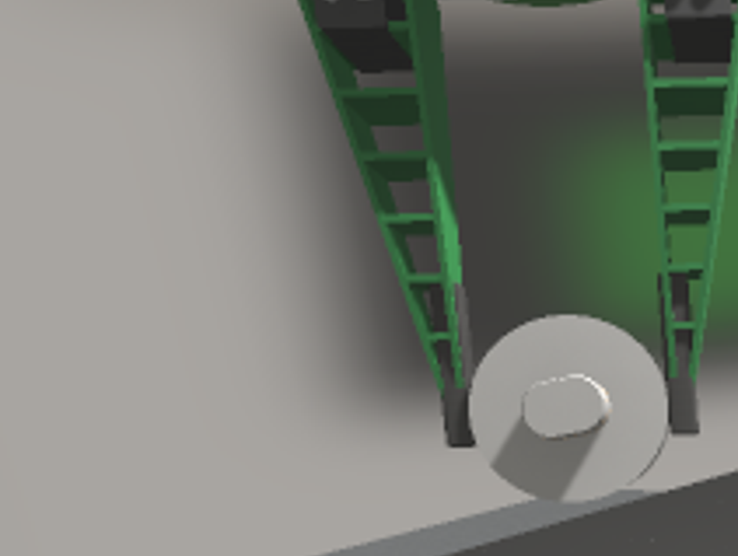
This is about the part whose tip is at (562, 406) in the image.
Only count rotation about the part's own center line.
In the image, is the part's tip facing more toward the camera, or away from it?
Toward
